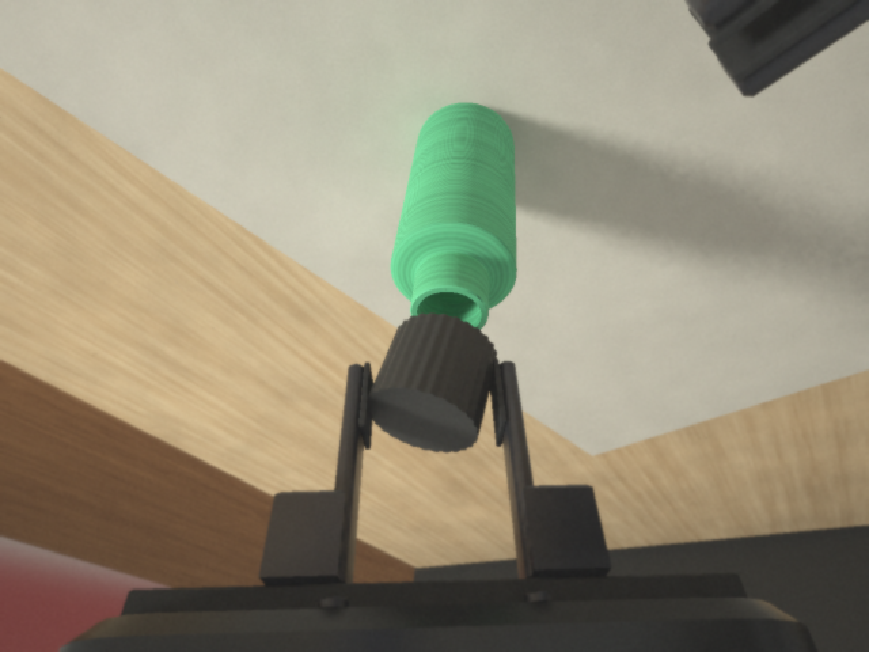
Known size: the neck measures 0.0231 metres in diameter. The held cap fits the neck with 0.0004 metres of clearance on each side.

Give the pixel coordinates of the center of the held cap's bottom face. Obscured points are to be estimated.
(445, 349)
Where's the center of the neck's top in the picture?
(449, 314)
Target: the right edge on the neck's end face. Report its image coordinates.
(486, 318)
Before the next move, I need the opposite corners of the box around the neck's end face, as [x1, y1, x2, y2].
[411, 287, 486, 338]
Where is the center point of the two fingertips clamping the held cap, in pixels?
(431, 374)
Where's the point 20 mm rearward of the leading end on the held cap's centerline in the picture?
(425, 410)
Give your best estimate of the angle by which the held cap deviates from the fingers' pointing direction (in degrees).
17°
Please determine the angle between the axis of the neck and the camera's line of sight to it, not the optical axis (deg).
48°
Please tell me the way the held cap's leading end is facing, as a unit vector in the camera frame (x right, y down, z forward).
[0.27, -0.74, 0.61]
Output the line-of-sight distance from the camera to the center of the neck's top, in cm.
14.6 cm
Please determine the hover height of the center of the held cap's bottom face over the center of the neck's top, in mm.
13 mm
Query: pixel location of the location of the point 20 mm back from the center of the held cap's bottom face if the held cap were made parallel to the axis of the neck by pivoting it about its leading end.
(439, 412)
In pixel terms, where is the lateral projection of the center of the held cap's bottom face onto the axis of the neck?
(445, 350)
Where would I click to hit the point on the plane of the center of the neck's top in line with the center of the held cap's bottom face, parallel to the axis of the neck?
(449, 313)
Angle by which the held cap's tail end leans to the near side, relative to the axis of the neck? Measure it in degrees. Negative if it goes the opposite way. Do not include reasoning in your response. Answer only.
-1
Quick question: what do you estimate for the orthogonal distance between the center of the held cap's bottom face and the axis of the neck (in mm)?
0 mm
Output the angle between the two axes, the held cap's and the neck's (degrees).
11°
